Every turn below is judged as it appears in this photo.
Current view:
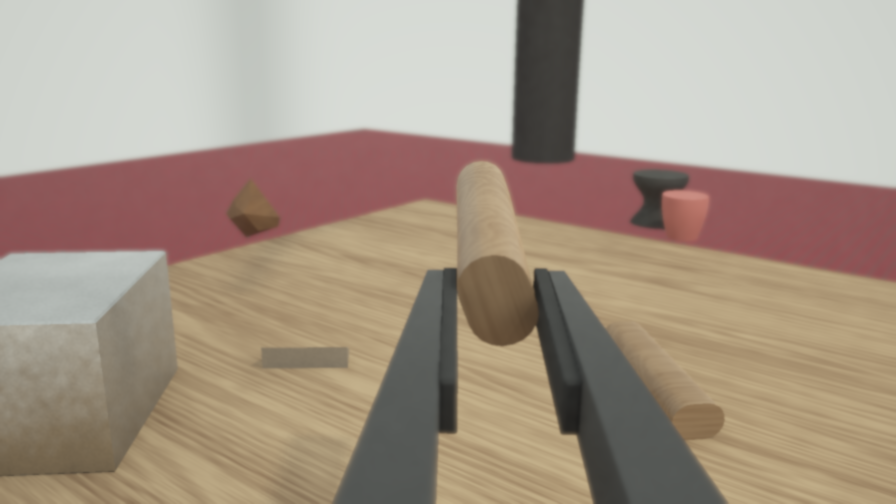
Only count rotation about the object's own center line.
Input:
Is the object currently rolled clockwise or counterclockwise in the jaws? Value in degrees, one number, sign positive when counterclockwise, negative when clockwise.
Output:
20
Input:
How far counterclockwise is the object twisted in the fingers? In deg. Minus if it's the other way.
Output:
20
